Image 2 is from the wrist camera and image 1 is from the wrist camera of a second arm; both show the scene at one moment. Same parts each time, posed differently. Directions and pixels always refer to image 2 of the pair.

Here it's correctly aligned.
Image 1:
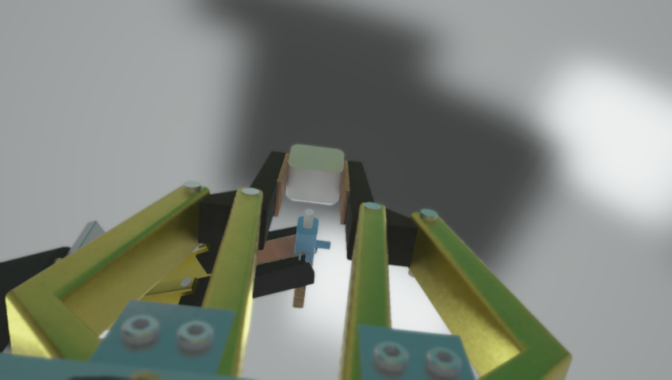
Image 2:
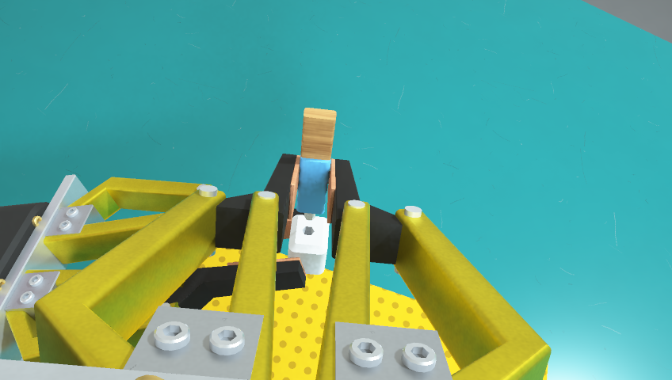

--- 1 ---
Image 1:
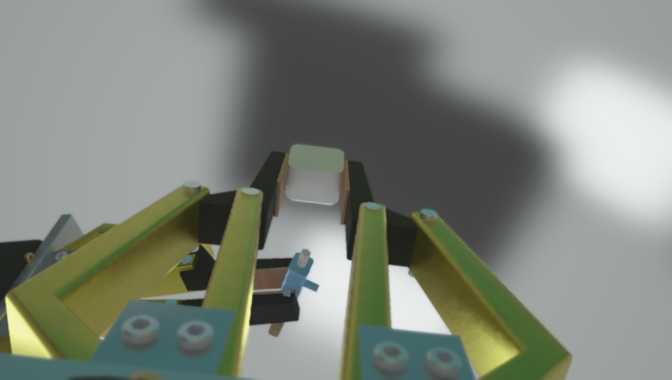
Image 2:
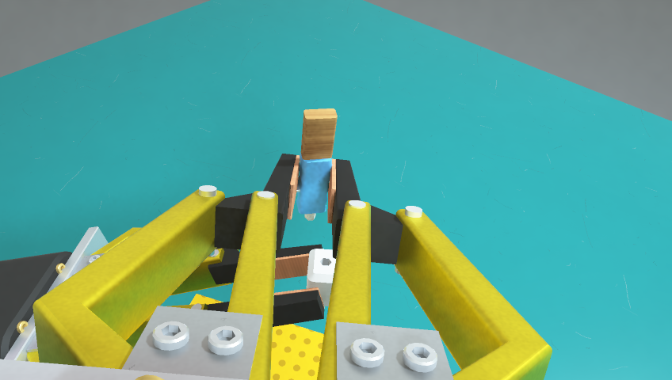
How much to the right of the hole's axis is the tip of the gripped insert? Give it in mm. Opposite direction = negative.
-7.5

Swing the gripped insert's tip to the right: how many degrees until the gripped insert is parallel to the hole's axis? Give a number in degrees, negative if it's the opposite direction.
2
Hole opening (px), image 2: x=325, y=261
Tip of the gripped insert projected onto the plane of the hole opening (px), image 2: x=307, y=259

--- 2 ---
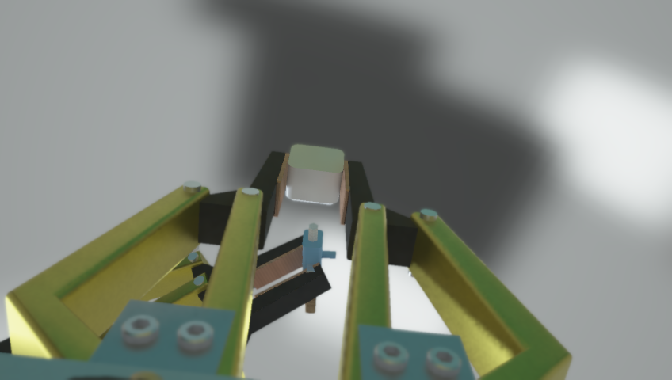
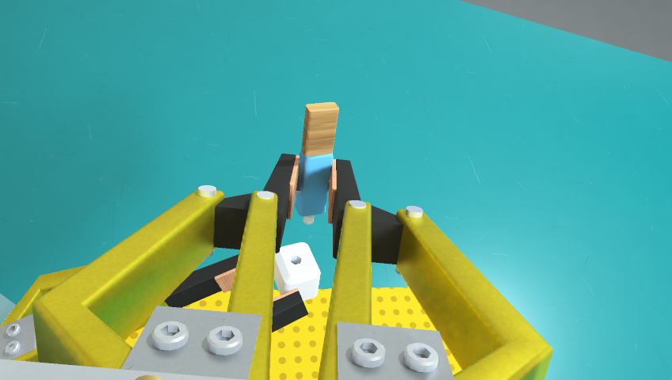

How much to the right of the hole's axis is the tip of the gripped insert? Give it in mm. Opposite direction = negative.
3.3

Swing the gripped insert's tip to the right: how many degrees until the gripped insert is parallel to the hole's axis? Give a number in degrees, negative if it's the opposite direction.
1
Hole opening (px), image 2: x=295, y=260
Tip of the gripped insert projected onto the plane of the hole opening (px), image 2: x=304, y=253

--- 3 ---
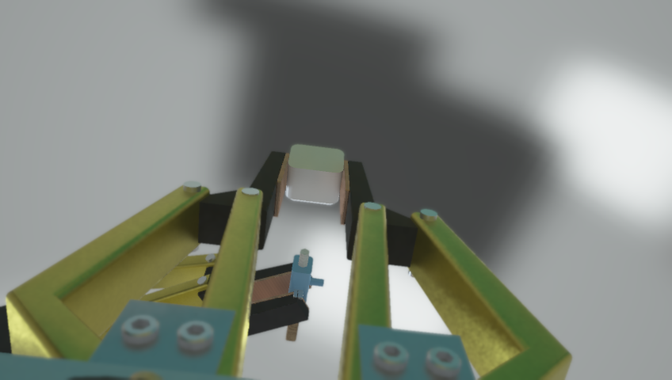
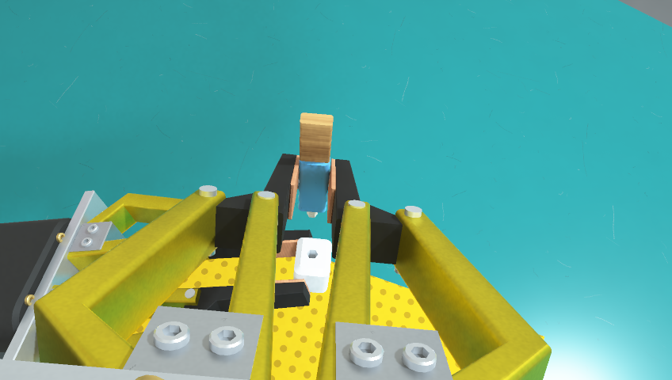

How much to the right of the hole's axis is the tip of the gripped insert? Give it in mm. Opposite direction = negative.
-1.8

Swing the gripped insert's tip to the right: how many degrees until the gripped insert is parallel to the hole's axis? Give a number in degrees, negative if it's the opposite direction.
-2
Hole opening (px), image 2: x=312, y=254
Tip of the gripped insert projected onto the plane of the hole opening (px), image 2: x=308, y=253
